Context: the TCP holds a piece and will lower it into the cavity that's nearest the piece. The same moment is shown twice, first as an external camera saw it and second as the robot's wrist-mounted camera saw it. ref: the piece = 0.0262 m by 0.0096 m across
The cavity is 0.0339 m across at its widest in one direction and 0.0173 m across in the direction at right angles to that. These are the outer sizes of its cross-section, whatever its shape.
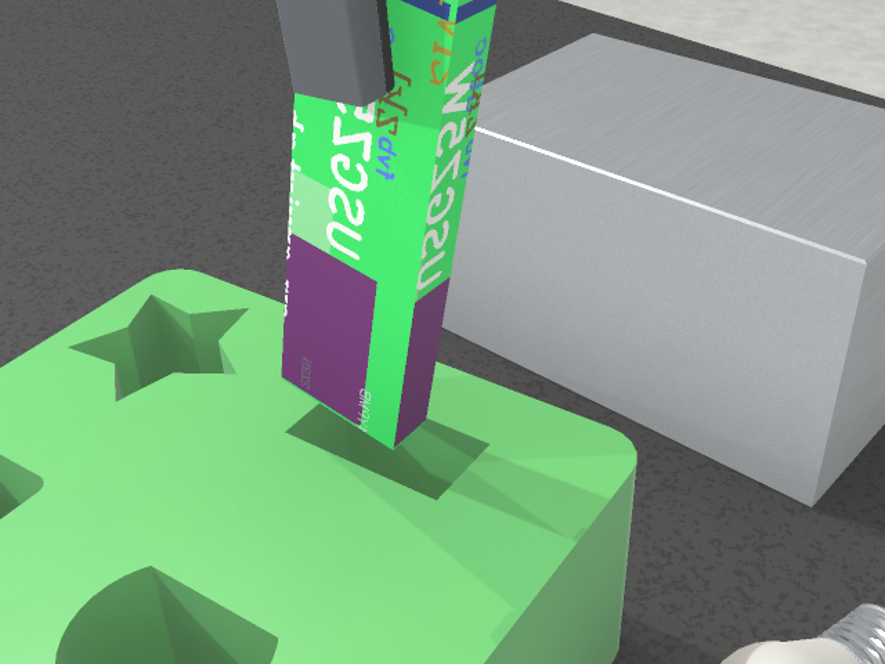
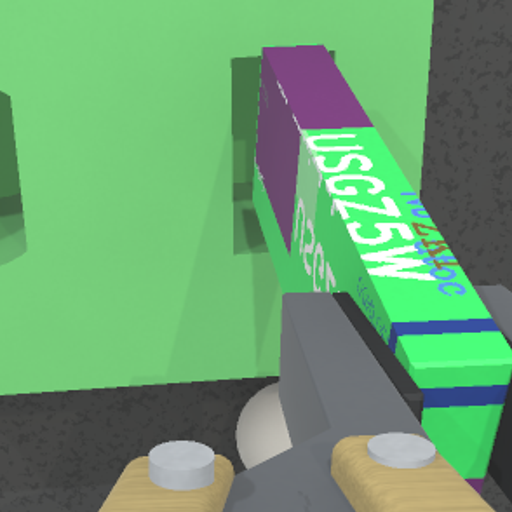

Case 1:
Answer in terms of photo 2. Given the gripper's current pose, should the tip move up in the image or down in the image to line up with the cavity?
down
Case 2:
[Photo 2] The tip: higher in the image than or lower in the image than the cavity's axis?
higher
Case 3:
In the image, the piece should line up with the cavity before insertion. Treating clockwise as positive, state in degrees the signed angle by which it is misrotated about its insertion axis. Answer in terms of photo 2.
+2°
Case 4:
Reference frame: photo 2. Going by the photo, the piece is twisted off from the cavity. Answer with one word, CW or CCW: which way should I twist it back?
CCW
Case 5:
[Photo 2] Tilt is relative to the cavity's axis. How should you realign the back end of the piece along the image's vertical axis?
Tilt it up
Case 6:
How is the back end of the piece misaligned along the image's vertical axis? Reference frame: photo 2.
Tilted down
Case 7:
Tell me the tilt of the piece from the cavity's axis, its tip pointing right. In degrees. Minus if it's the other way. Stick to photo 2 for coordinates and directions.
-1
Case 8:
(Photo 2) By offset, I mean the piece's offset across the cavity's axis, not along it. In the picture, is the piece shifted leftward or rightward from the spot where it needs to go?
It's shifted leftward.
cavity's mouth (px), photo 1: x=386, y=438
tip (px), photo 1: x=352, y=401
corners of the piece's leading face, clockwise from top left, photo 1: x=281, y=380, x=315, y=355, x=425, y=423, x=392, y=451
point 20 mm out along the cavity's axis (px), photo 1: x=379, y=349
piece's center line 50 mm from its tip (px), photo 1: x=377, y=168
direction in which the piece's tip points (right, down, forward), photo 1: [-0.13, 0.75, 0.64]
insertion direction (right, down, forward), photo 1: [0.03, 0.82, 0.57]
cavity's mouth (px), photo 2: x=282, y=157
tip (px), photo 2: x=285, y=124
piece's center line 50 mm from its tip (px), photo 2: x=354, y=279
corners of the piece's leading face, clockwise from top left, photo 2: x=261, y=45, x=322, y=42, x=307, y=196, x=252, y=199
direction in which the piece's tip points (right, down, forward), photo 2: [-0.04, -0.62, 0.79]
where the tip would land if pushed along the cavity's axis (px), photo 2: x=279, y=117
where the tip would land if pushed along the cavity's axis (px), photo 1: x=355, y=427
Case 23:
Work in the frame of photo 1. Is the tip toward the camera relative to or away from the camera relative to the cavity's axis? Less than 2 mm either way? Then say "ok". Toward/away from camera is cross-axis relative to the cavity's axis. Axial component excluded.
away
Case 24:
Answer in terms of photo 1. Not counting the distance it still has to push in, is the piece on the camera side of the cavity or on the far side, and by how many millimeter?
On the far side, 4 mm.
